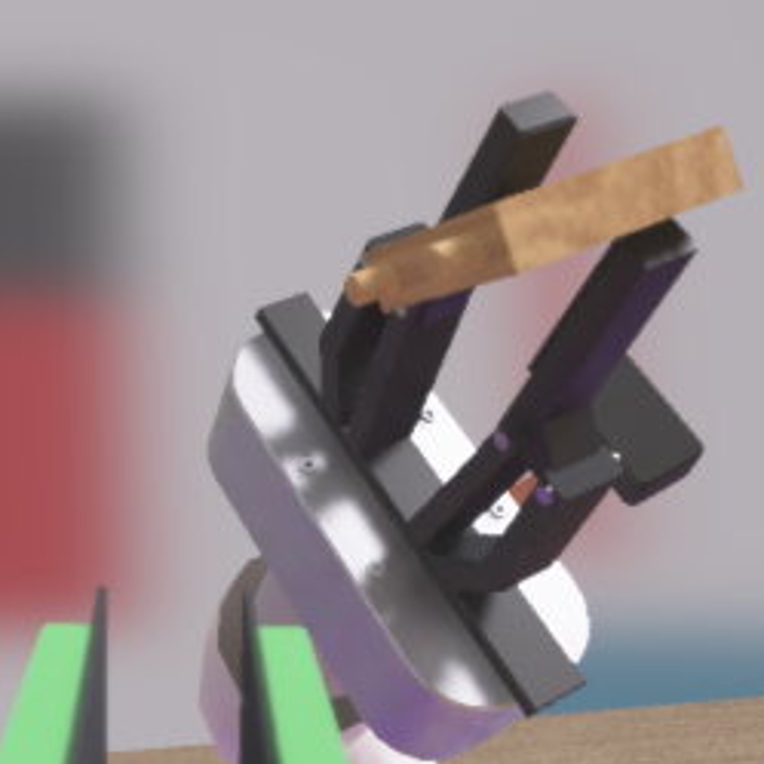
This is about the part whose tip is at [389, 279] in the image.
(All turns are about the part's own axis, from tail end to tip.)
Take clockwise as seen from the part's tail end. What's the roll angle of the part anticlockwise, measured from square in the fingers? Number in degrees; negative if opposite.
31
